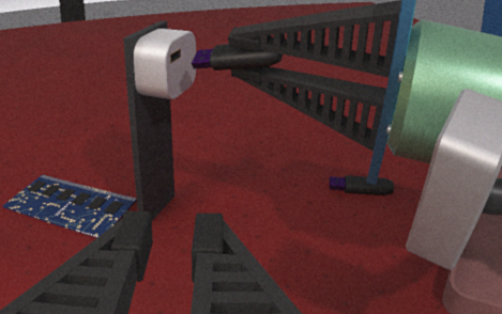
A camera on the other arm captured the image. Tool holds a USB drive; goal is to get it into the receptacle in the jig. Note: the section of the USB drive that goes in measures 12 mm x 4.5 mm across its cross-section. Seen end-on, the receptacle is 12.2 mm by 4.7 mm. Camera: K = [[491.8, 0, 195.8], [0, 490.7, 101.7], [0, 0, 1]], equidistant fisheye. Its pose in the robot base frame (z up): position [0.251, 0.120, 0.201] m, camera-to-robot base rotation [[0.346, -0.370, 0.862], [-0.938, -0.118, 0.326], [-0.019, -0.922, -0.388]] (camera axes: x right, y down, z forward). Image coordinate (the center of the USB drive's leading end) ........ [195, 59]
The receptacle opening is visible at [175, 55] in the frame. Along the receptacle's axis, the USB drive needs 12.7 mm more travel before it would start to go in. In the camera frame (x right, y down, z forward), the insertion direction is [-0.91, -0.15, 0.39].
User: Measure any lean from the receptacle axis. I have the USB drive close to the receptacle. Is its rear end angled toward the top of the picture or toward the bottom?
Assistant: Top
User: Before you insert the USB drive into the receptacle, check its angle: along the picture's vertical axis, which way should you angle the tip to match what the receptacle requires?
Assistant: Up
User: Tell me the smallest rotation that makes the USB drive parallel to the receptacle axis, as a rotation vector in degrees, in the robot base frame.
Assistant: [11, -1, -1]
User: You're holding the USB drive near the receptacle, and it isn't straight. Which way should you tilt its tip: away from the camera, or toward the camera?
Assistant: toward
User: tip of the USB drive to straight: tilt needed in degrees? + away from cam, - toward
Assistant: -3°
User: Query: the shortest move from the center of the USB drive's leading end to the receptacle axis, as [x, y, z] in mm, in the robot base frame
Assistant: [0.7, -0.1, 0.5]
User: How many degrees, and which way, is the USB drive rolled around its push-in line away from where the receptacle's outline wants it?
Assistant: 21° counterclockwise.
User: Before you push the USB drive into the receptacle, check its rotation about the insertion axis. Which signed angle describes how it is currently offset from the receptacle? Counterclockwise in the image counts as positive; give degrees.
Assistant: +21°
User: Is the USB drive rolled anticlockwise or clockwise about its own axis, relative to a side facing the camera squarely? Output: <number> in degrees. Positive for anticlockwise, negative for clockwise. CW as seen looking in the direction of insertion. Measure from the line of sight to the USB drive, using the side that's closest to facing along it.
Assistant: +35
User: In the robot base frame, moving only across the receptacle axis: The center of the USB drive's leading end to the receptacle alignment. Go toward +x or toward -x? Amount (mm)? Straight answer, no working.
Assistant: +x, 1 mm
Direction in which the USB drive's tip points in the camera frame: [-0.89, 0.04, 0.45]
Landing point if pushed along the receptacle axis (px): [174, 57]
